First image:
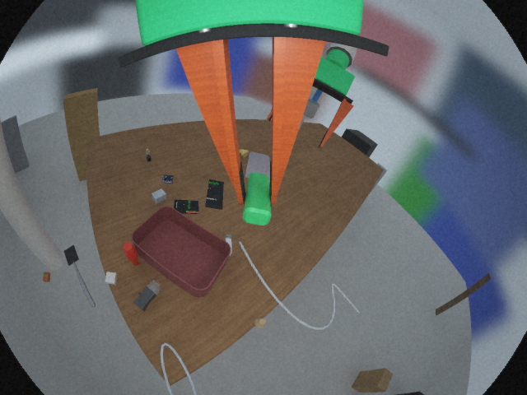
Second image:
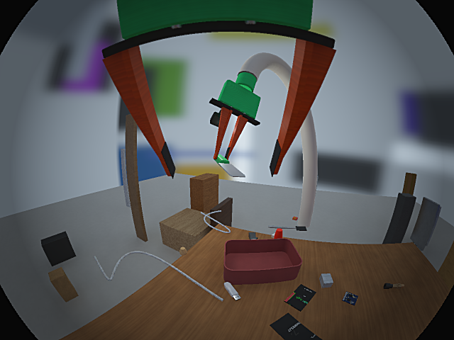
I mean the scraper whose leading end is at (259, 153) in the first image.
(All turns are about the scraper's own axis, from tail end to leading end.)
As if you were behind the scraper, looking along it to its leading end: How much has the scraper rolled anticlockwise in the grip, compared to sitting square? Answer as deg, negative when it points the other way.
-15
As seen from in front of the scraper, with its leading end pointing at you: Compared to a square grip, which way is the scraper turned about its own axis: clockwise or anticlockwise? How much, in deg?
15° anticlockwise
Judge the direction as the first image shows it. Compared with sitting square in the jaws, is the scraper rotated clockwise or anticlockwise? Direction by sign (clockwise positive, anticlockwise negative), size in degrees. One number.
15
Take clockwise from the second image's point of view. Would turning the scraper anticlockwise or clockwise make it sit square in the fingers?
Clockwise
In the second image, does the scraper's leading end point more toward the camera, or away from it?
Toward
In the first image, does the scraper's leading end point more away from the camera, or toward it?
Away
